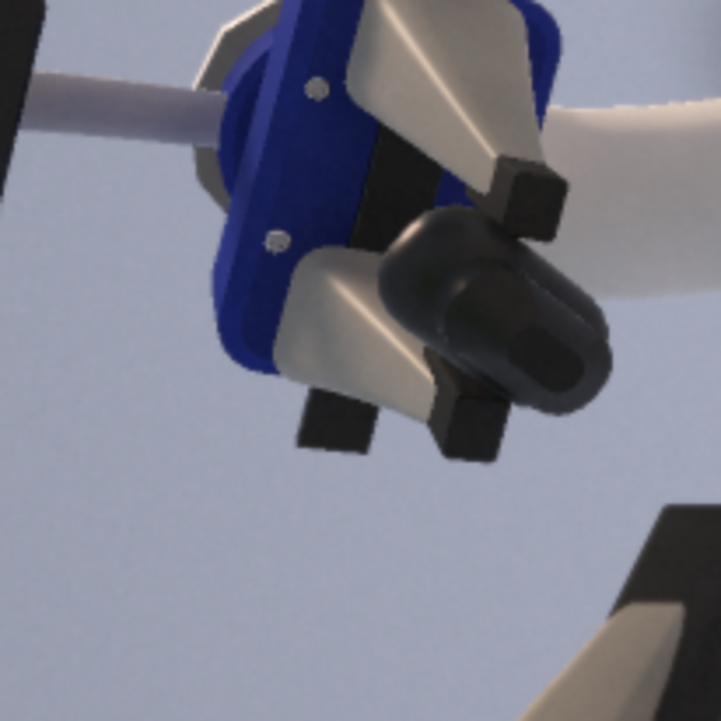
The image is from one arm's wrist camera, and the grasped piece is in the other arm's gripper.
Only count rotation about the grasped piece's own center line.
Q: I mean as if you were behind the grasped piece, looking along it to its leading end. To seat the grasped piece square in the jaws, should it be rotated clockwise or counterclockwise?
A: clockwise
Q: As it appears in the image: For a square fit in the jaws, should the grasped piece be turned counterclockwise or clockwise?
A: counterclockwise
